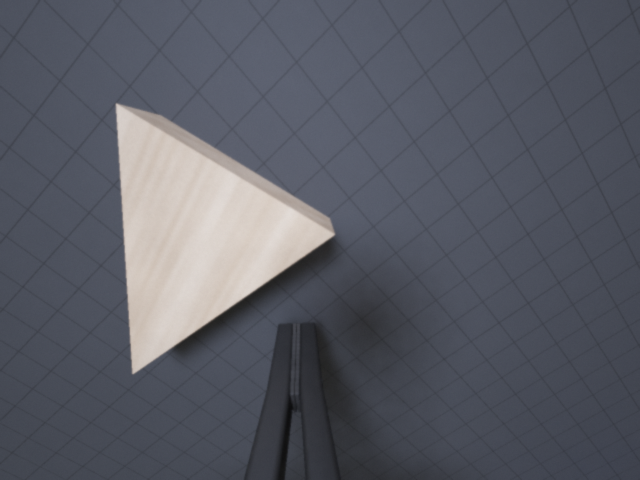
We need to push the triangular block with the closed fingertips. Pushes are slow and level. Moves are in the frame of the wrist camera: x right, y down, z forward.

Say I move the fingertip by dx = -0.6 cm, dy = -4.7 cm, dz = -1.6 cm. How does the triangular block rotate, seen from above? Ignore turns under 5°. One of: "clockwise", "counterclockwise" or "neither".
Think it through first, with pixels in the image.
The push goes from [297, 334] to [278, 226].
In the image, it goes mostly up.
The center of mass is at [208, 241]. Projected to the push's height, it's at [212, 237].
The push's line passes right of the center of mass.
Pushing up, right of the center of mass, turns it counterclockwise.
Answer: counterclockwise

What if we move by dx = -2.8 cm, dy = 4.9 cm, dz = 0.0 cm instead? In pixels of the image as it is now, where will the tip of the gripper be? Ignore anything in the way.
[235, 444]
